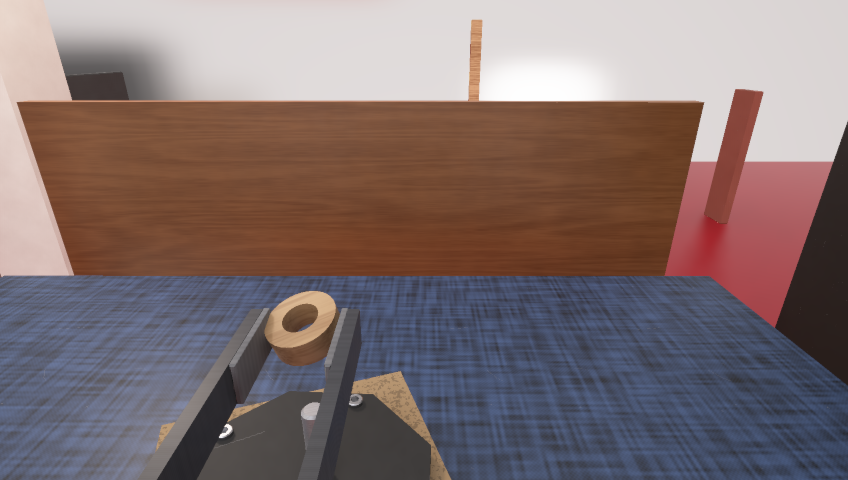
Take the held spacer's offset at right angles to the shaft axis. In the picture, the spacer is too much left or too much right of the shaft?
Too much right
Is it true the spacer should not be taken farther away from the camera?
Yes
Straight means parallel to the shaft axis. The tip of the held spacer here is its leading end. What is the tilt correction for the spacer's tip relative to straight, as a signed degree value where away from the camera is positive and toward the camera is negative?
-12°
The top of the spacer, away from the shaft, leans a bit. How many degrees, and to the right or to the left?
15° to the left
